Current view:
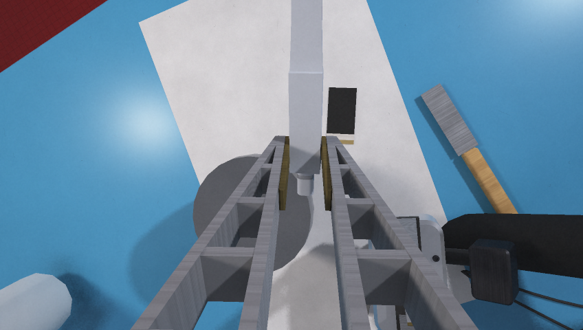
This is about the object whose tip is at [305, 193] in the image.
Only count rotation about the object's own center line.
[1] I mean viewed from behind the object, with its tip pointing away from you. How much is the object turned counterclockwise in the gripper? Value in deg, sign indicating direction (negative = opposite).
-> -5
